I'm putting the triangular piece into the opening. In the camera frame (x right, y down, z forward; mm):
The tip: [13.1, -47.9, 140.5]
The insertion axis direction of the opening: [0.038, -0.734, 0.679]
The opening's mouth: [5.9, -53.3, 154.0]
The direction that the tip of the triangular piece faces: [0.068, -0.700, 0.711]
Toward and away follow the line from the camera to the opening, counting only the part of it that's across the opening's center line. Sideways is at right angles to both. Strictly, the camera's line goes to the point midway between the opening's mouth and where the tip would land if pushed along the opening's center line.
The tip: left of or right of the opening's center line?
right
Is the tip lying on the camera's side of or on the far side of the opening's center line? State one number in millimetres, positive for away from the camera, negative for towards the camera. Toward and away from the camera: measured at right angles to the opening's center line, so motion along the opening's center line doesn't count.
-5.8
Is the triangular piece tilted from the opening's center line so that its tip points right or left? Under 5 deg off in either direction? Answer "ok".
ok
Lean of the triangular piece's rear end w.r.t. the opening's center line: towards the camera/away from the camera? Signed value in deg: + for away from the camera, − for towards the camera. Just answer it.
-3
